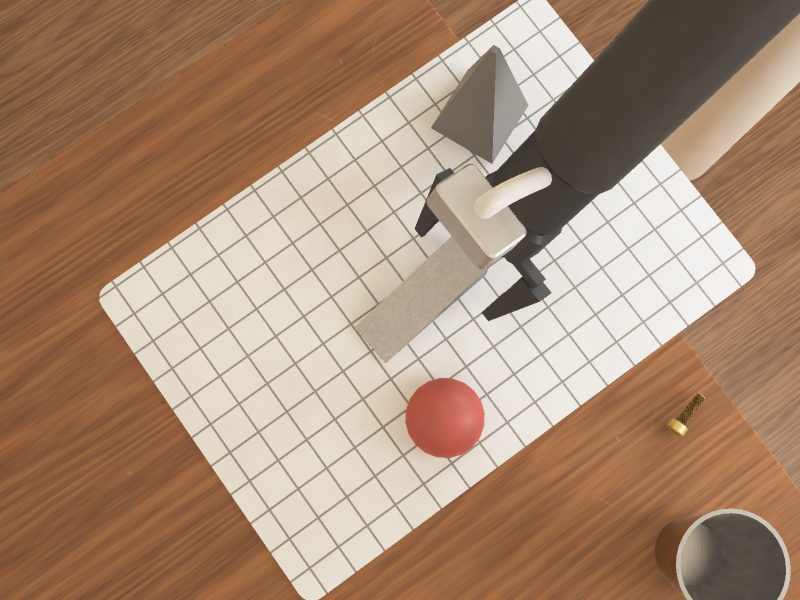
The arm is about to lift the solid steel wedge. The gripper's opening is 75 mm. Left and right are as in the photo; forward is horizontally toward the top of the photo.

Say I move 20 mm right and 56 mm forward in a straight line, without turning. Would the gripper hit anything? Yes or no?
Yes
